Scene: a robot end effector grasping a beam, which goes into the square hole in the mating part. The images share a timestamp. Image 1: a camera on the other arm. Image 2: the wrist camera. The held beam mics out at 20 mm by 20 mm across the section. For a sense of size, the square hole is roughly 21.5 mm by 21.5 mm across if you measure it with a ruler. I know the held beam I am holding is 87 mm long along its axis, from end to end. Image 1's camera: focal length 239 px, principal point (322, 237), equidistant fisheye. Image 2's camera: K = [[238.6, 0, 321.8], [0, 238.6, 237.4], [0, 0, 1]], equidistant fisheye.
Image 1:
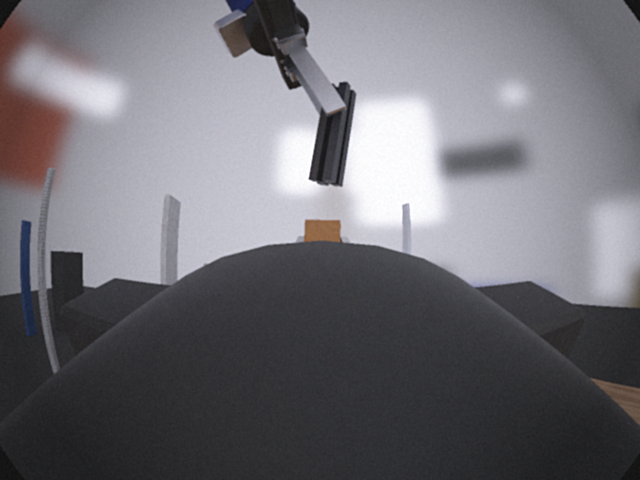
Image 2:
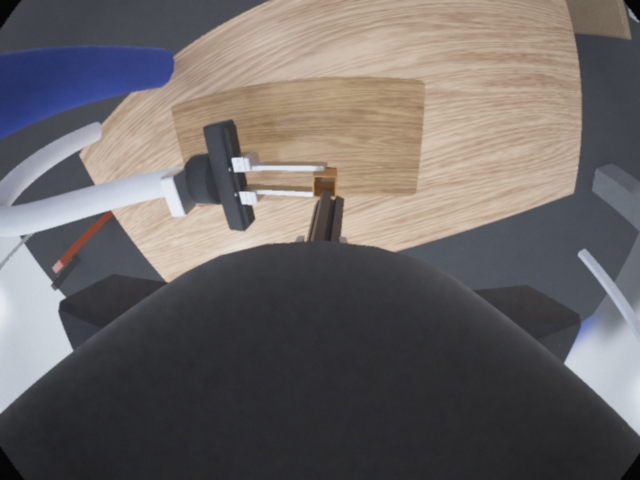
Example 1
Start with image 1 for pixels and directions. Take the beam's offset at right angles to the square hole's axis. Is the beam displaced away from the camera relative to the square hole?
Yes
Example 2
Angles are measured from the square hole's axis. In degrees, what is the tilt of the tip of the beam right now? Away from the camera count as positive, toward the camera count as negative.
+7°
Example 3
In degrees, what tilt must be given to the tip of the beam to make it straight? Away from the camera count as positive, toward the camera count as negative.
-7°
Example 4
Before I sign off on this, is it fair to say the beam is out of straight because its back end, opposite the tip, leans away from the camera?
No
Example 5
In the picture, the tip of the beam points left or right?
left
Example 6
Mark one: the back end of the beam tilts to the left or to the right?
right
